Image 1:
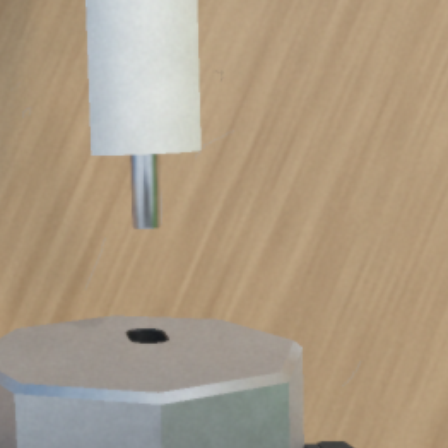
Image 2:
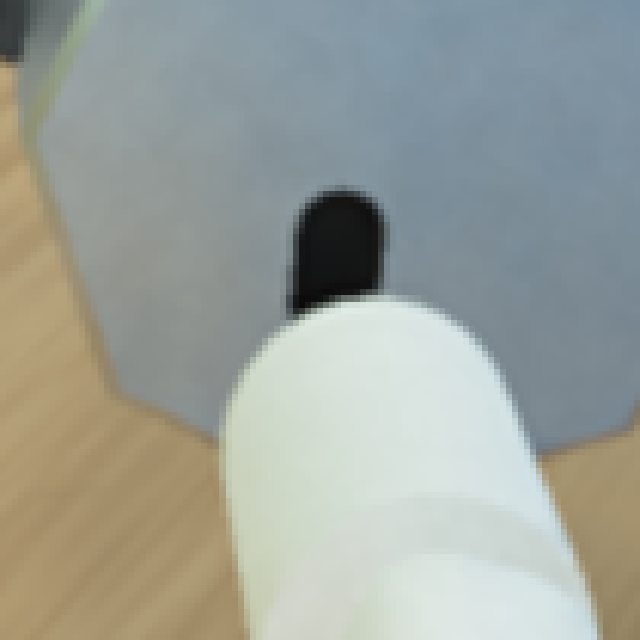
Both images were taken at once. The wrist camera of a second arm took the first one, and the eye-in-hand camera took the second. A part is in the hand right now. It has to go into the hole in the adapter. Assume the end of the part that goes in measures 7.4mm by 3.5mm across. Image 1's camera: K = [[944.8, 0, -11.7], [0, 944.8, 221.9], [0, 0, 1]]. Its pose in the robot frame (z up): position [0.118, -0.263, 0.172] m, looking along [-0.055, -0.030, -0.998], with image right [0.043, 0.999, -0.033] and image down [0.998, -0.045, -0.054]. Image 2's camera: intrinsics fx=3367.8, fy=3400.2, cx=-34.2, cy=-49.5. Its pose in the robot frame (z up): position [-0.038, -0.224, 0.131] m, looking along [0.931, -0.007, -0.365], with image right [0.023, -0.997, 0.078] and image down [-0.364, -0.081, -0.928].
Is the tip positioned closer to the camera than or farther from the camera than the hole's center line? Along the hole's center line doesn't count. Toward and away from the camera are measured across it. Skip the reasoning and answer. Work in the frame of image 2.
farther
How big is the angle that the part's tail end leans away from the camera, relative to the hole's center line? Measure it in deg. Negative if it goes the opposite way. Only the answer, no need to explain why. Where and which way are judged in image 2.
0
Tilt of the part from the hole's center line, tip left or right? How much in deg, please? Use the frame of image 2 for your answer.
0°
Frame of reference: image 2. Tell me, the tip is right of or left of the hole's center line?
left
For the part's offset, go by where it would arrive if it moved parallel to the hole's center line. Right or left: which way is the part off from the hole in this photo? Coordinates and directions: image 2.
It's off to the left.
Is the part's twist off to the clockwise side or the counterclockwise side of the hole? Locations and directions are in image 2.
clockwise
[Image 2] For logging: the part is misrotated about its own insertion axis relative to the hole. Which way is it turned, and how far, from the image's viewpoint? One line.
clockwise 14 degrees
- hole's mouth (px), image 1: (147, 335)
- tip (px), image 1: (147, 226)
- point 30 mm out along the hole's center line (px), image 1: (139, 99)
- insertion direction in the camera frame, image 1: [0.05, 0.99, 0.10]
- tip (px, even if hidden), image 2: (347, 377)
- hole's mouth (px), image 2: (337, 268)
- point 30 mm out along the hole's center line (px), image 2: (401, 471)
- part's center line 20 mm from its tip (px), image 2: (391, 533)
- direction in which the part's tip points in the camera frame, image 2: [0.01, -0.22, 0.98]
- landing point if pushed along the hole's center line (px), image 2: (321, 290)
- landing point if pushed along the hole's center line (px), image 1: (151, 333)
